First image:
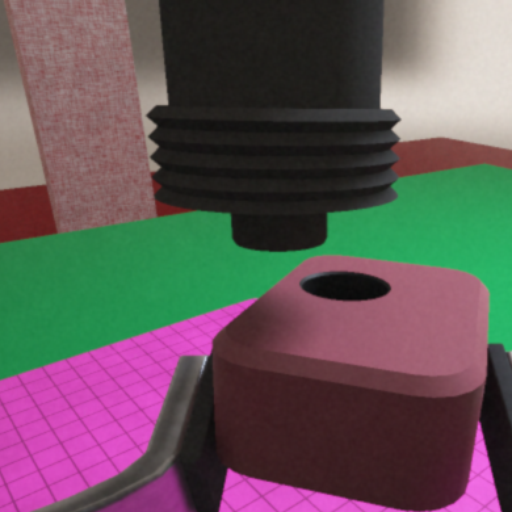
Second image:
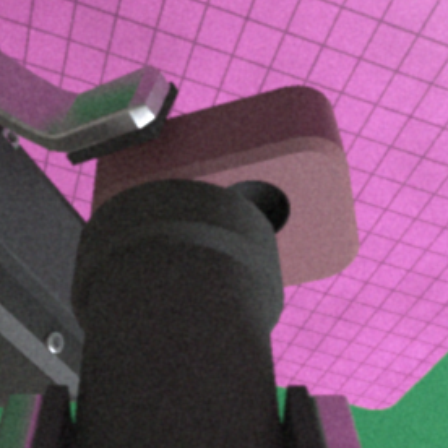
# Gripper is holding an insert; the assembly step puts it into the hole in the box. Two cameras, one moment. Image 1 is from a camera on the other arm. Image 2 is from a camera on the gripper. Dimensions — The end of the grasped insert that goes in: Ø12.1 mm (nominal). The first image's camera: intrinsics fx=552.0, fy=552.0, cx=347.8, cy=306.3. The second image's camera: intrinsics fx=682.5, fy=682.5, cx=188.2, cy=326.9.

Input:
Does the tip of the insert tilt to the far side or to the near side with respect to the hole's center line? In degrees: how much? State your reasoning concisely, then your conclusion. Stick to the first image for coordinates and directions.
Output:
Tip at (280, 240)
20 mm back along its center line: (275, 70)
If it were straight, that would be at (282, 70)
The difference has a component of 0.2 px to the far side
At about 0.7 px/mm, that's 0.2 / 0.7 = 0.3 mm
Its back end leans asin(0.3 / 20) = 1° that way, so its tip points to the near side
So: 1 deg to the near side

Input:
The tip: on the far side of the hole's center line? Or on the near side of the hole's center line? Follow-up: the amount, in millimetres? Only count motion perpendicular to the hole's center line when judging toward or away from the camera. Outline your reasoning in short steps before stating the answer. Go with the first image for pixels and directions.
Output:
The first image: tip at (280, 240), hole at (345, 285)
The second image: tip at (178, 234), hole at (249, 213)
Let g be the gap along the axis, d the offset away from the first image's camera, and s the offset to the right in the first image
s ≈ -9.1 mm
In the first image it looks 5.2 mm out along the axis: 0.95 g + 0.32 d + 0.02 s = 5.2
In the second image it looks -11.2 mm across the axis (right is positive): 0.91 d + 0.42 s = -11.2
Solving: g = 8.4 mm, d = -8.1 mm
So: 8.1 mm to the near side

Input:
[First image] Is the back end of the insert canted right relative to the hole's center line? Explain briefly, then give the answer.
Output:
Tip at (280, 240)
20 mm back along its center line: (275, 70)
If it were straight, that would be at (282, 70)
The difference has a component of 6.5 px left
At about 8.76 px/mm, that's 6.5 / 8.76 = 0.7 mm
Its back end leans asin(0.7 / 20) = 2° that way, so its tip points right
So: no

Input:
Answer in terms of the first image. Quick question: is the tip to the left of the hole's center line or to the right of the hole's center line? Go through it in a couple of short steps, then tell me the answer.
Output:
Tip at (280, 240), hole at (345, 285)
Gap along the axis ≈ 8.4 mm
Pushed straight in, it lands at (279, 302)
Its miss has a component of 64.9 px left
Scale that way ≈ 7.13 px/mm
Offset = 64.9 / 7.13 = 9.1 mm
So: left

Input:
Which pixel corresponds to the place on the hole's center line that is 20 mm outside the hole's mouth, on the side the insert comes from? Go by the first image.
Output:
(353, 144)

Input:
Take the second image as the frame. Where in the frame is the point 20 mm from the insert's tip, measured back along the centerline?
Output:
(177, 332)

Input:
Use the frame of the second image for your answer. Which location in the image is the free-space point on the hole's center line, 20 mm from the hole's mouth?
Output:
(259, 303)

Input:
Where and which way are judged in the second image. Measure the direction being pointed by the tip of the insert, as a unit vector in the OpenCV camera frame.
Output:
[-0.01, -0.74, 0.67]

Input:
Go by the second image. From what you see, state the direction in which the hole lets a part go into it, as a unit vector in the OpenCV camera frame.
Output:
[-0.02, -0.77, 0.64]

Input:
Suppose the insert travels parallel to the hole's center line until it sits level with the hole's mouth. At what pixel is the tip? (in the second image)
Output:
(177, 199)

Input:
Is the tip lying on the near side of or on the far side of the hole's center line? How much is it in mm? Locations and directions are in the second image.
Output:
4.0 mm to the near side

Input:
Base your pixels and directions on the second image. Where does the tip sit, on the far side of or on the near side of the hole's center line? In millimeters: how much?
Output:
4.0 mm to the near side
